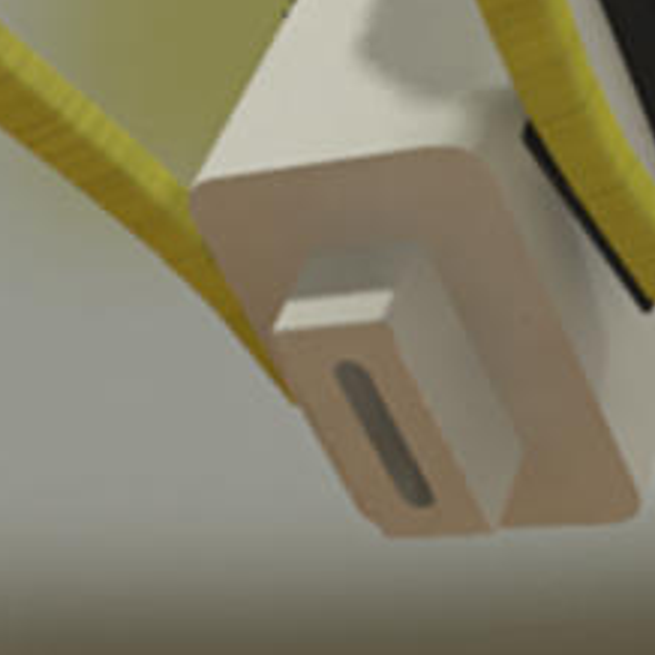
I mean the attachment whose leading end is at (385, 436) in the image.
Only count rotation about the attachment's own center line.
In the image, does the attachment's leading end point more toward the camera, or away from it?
Toward

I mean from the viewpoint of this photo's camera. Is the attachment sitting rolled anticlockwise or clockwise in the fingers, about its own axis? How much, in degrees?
Clockwise, 12 degrees
